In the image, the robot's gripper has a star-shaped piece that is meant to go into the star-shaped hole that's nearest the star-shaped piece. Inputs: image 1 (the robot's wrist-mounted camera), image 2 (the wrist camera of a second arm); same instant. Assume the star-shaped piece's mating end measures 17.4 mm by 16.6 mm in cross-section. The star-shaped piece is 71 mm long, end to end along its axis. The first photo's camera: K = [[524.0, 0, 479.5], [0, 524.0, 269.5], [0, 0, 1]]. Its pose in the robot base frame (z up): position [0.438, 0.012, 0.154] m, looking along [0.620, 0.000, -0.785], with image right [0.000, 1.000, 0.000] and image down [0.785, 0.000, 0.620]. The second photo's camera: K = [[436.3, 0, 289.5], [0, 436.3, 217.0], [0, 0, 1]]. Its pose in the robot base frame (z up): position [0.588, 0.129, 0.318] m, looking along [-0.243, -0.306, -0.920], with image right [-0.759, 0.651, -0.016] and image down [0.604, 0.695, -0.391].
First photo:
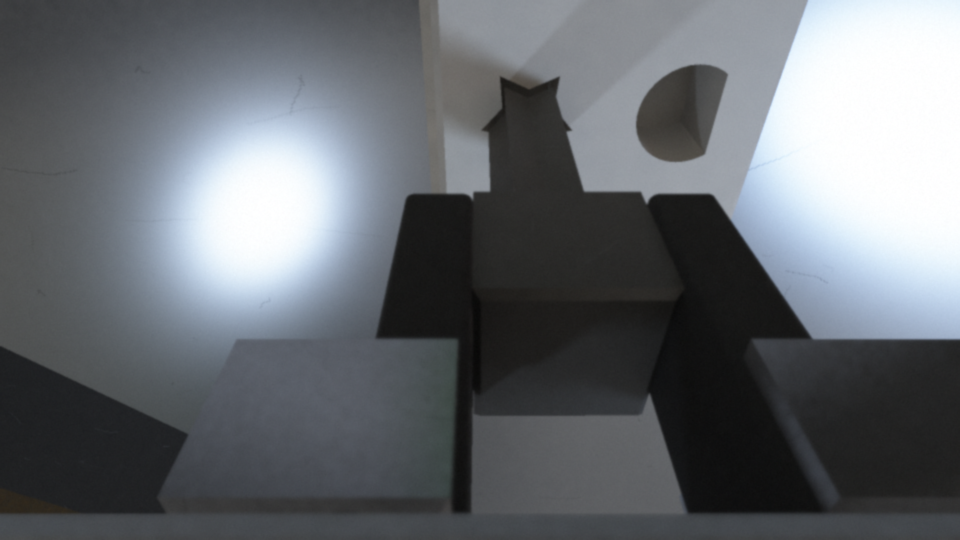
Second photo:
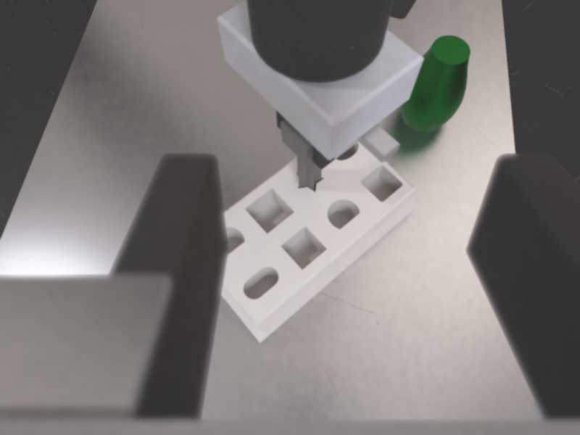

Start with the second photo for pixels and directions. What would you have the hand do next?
It's lined up and straight, so push it straight in.
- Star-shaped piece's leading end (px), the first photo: (526, 119)
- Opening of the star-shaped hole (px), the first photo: (527, 116)
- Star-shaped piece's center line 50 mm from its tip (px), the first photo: (549, 255)
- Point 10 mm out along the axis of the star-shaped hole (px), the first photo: (530, 134)
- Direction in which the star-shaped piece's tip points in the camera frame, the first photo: [0.00, -0.64, 0.77]
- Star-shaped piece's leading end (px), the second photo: (308, 179)
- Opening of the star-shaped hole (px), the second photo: (309, 179)
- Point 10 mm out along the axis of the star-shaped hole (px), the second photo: (309, 172)
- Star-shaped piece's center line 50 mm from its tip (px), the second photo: (308, 142)
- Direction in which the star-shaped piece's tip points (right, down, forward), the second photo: [0.03, 0.37, 0.93]
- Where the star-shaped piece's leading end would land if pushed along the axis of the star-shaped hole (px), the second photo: (308, 179)
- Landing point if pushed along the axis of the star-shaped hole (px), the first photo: (526, 118)
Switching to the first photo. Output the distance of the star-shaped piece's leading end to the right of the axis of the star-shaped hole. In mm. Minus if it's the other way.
0
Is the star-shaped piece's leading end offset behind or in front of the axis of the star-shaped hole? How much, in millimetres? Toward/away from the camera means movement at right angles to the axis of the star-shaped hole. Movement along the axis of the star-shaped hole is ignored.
Behind, 1 mm
